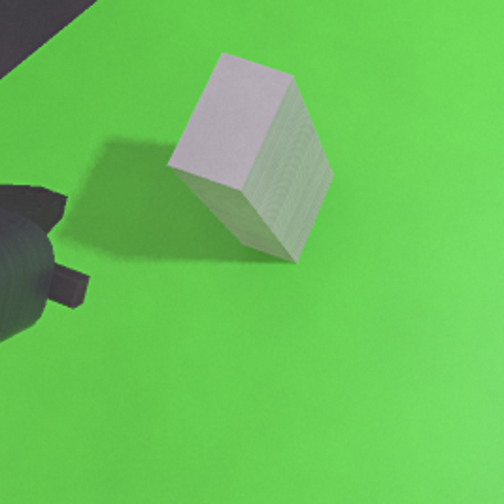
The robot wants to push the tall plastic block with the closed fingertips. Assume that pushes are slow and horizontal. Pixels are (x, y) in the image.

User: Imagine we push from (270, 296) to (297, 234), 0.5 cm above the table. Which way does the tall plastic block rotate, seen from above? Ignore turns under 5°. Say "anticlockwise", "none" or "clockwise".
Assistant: anticlockwise
